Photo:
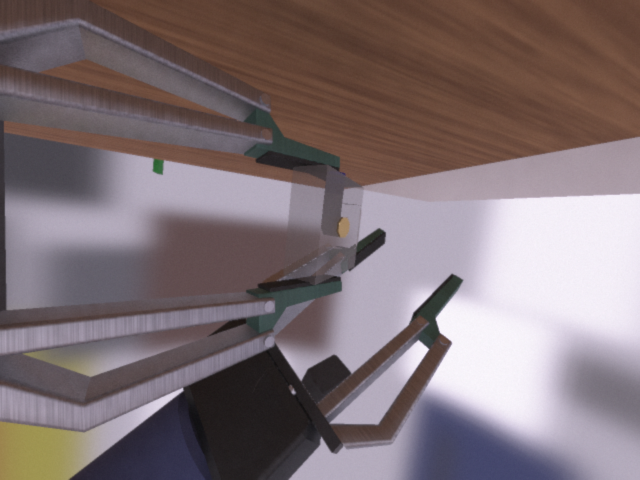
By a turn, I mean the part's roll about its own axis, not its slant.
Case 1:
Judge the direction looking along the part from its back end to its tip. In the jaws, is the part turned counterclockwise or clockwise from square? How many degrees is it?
9° clockwise

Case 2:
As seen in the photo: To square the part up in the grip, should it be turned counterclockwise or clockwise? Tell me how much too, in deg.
9° counterclockwise

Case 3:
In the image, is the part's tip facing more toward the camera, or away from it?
away

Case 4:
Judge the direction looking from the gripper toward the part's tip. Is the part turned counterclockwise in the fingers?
no
